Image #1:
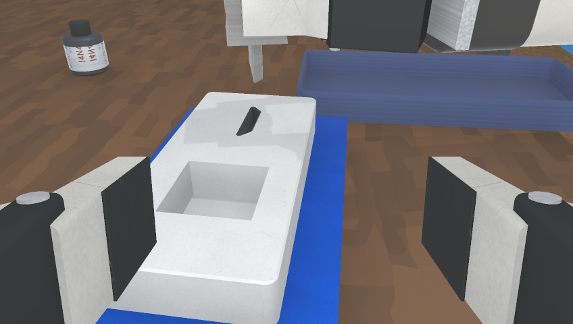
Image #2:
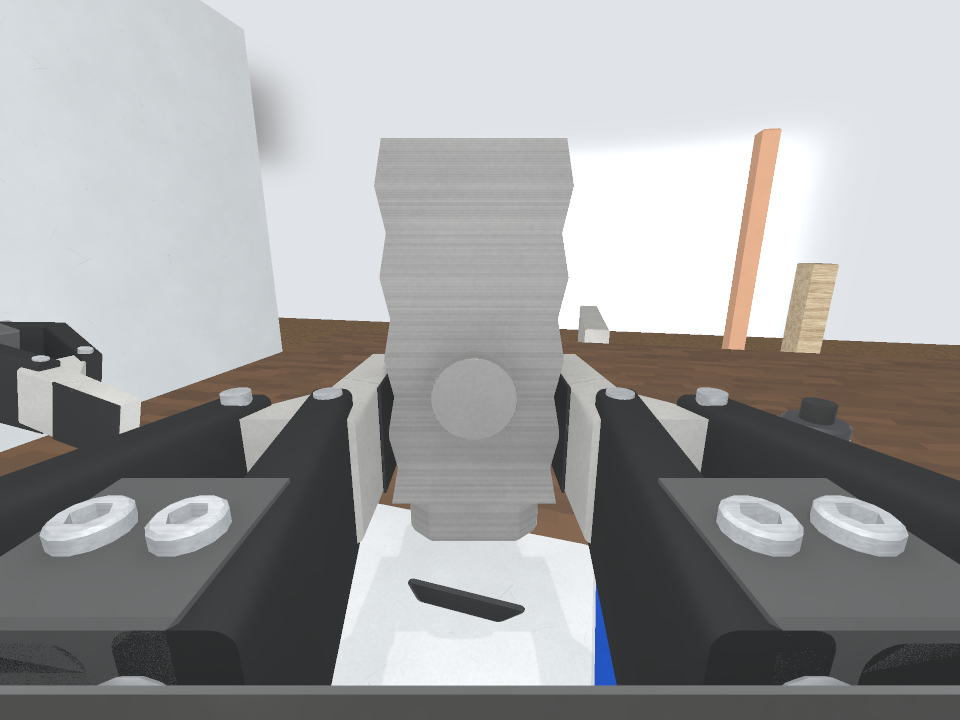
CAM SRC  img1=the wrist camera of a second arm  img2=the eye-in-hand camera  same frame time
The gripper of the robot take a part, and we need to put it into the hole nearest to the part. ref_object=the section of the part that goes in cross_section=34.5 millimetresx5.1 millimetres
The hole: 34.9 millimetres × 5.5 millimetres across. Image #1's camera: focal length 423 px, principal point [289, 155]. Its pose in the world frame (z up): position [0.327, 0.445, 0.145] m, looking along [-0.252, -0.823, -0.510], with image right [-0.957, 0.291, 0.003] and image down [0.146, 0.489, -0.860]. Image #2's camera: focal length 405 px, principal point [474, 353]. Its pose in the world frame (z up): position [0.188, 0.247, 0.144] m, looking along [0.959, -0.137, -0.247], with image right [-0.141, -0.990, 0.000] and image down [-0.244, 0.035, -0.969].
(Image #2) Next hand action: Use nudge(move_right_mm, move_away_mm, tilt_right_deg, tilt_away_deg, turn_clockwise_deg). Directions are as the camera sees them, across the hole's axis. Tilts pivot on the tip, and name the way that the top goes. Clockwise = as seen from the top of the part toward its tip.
nudge(-3.6, 4.5, 0, 0, 17)
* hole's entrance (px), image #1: [250, 120]
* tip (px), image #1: [256, 71]
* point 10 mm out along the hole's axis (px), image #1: [249, 103]
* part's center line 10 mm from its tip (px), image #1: [255, 53]
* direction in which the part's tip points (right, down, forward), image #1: [0.00, 0.86, 0.51]
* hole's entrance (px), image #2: [461, 601]
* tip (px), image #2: [474, 534]
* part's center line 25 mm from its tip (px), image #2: [474, 450]
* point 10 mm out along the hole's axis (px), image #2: [461, 573]
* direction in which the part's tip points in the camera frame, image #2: [0.00, 0.97, 0.25]
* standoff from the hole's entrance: 27 mm
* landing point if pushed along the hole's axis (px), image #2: [474, 614]
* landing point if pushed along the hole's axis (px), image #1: [257, 117]
